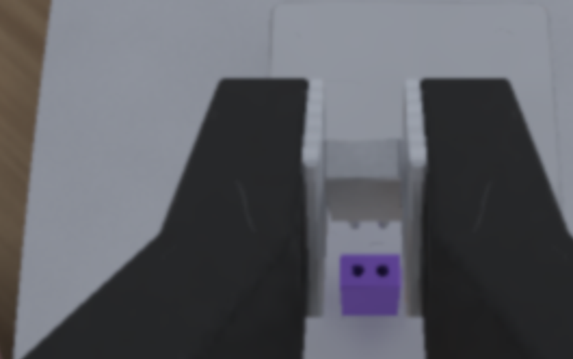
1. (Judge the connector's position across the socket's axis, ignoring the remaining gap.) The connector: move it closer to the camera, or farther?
Farther

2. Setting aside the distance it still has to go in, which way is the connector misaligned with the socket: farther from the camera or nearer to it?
Nearer

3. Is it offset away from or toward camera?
Toward

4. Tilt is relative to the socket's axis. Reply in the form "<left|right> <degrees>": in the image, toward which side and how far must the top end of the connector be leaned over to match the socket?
right 2

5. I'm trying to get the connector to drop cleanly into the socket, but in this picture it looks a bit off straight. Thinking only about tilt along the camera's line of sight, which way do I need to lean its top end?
Away from the camera
